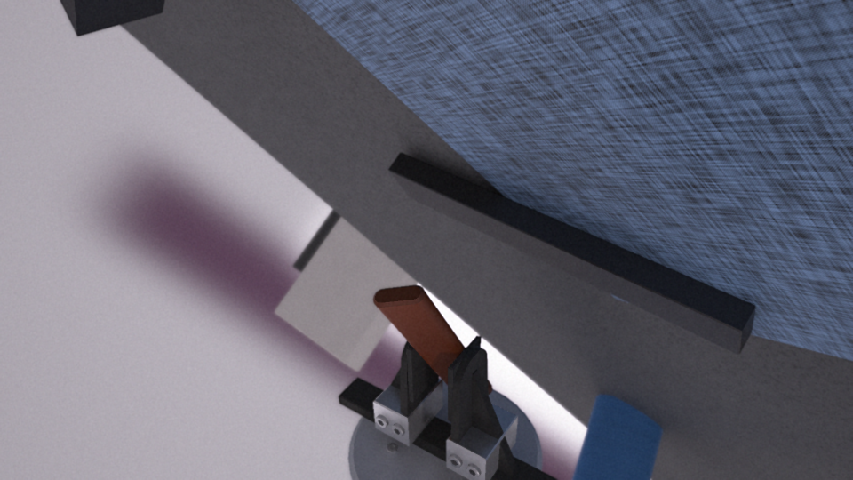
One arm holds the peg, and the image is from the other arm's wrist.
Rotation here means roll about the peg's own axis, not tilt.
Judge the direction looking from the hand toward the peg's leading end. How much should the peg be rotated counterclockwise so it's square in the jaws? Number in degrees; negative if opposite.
28
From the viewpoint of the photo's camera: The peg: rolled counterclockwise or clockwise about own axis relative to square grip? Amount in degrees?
Counterclockwise, 28 deg
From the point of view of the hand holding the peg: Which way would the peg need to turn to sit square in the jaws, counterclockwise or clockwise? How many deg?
Counterclockwise, 28 deg
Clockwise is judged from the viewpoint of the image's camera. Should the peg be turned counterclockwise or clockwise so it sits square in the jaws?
Clockwise
